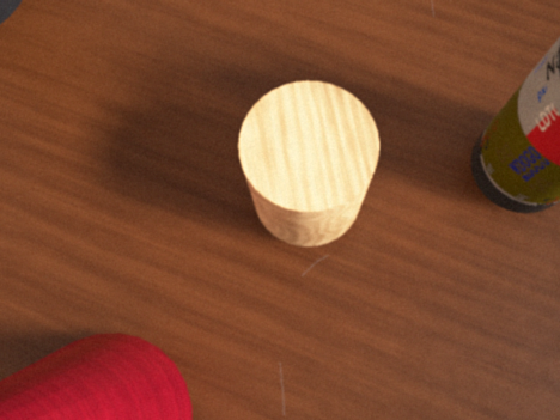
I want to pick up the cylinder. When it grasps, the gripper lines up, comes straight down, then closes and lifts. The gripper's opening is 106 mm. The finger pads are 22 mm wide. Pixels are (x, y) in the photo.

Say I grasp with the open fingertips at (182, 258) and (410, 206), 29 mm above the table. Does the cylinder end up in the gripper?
No.
